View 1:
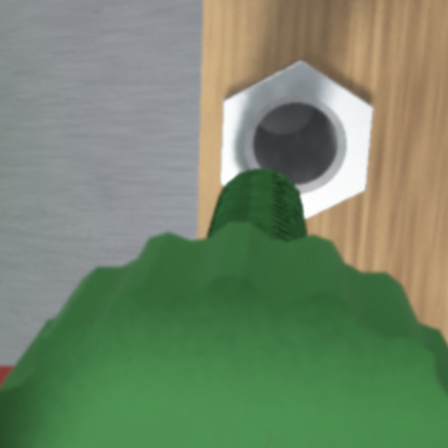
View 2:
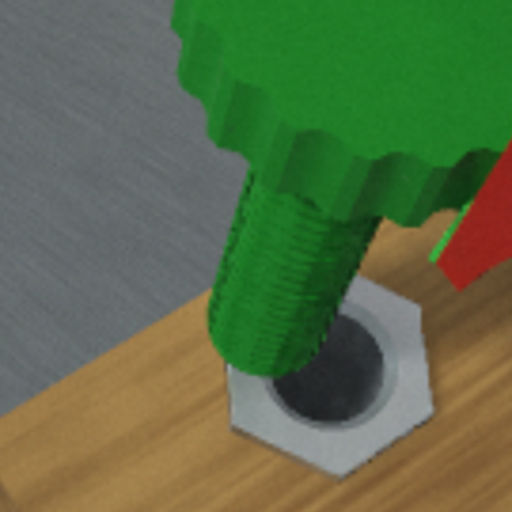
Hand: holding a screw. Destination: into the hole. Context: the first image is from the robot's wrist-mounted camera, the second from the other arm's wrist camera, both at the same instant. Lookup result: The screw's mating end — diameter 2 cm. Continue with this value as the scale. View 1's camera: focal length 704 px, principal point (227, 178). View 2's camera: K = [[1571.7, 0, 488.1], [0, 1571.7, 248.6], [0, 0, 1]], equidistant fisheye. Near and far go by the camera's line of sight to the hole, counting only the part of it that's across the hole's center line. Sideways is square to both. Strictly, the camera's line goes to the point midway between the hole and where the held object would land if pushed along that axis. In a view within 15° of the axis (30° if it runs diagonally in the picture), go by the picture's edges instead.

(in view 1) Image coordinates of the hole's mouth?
(295, 146)

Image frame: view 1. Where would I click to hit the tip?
(259, 209)

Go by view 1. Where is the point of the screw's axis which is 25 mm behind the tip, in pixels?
(256, 247)

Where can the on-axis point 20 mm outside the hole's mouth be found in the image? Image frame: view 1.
(302, 168)

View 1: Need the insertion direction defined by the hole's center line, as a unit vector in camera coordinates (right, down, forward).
[0.03, -0.28, 0.96]

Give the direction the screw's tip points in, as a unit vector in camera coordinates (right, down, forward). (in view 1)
[0.07, -0.24, 0.97]

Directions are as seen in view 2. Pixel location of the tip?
(264, 323)

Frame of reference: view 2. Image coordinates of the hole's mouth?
(329, 362)

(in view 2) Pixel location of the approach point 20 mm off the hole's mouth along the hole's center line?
(351, 324)

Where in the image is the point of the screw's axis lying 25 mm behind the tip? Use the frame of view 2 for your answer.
(289, 259)

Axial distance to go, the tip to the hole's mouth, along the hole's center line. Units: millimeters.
16 mm

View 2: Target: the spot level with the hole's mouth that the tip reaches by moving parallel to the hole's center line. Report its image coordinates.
(250, 355)

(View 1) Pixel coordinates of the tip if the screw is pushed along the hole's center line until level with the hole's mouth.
(258, 188)

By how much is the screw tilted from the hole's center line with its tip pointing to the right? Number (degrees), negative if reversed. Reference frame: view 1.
2

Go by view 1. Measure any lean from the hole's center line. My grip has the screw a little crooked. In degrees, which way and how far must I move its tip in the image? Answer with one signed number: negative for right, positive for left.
2°

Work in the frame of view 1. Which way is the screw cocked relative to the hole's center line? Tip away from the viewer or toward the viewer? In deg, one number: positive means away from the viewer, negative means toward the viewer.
2

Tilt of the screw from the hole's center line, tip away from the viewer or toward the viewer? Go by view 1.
Away

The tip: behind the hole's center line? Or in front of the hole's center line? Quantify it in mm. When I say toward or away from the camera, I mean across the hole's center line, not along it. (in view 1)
9 mm behind

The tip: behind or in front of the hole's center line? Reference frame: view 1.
Behind

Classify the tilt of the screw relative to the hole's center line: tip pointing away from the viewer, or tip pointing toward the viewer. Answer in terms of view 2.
Toward

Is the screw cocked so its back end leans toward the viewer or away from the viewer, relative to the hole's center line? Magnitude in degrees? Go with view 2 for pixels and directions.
3° away
